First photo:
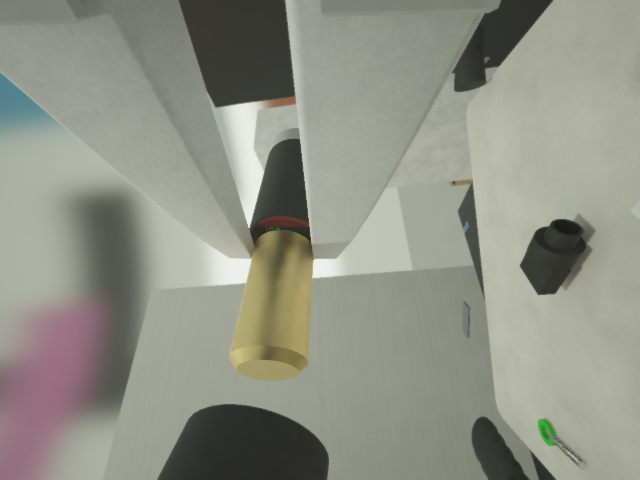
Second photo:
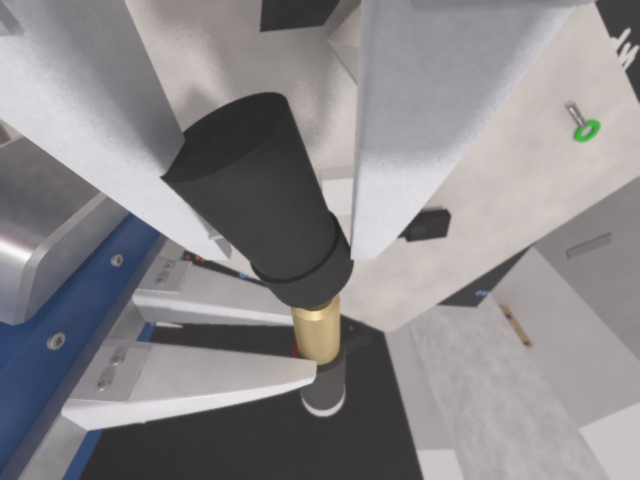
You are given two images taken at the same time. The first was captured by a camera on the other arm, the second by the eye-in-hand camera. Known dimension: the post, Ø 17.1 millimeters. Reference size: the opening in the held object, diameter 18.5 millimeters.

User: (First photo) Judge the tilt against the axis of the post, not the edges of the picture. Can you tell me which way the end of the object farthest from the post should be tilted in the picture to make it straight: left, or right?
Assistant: Right
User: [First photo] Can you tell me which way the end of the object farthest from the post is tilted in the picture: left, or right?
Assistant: Left
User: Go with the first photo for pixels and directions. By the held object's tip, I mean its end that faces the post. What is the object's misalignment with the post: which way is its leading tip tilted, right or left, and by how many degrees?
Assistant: Right, 10.0 degrees
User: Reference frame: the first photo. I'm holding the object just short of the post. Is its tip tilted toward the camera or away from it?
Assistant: Away from the camera.
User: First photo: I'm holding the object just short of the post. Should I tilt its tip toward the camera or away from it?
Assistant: Toward the camera.
